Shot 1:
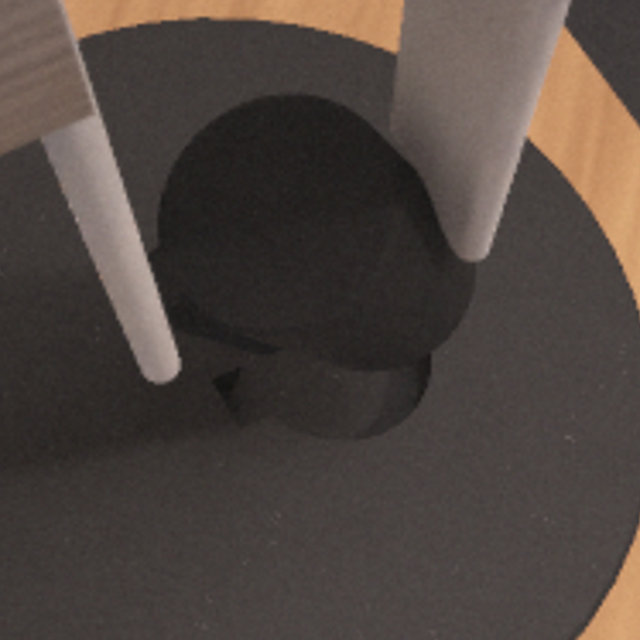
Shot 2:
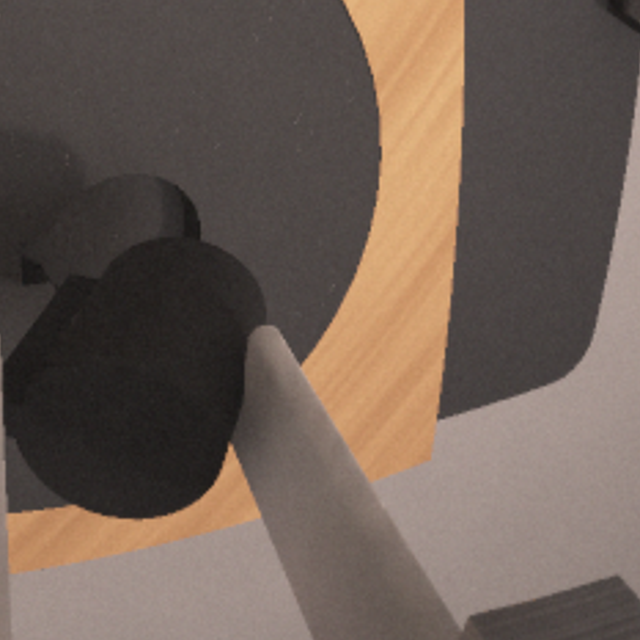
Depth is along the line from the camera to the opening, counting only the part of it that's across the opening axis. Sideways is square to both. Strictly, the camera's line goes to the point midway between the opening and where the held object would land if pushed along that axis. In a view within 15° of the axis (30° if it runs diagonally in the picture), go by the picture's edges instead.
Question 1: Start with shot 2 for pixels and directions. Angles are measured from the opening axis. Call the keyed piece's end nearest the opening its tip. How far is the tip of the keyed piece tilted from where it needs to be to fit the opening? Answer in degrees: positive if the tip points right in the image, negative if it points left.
+28°
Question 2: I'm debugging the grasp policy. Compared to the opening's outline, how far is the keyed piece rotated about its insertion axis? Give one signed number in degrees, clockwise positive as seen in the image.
6°
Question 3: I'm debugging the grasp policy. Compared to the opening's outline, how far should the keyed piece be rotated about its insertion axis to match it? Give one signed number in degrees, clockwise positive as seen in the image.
-6°
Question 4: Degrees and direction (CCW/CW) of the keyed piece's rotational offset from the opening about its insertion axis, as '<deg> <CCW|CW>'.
6 CW
